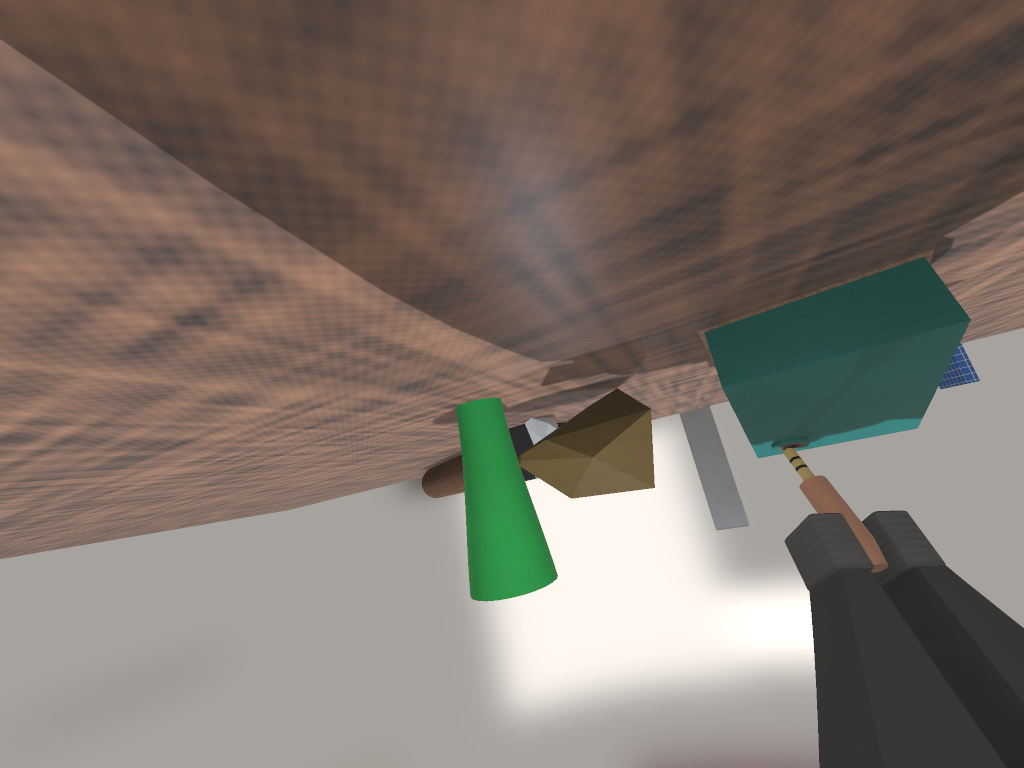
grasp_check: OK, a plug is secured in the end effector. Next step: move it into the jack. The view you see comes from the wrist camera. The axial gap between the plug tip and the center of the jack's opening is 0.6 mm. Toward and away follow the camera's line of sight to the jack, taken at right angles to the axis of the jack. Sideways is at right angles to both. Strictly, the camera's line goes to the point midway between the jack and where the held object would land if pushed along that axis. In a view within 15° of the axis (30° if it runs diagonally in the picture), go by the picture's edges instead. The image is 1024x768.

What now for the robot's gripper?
Swing the plug's tail end 13 degrees to the left and 17 degrees further from the camera, pivoting on its tip. Move the plug 1.4 mm to the right and 0.8 mm nearer to the camera. Then guide it straight in.
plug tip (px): (787, 450)
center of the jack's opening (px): (791, 446)
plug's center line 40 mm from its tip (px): (873, 563)
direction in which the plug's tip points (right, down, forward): [-0.04, -0.63, 0.77]
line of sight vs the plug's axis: 58 degrees
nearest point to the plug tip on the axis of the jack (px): (792, 448)
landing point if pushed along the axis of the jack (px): (787, 448)
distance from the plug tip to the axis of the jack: 1.6 mm
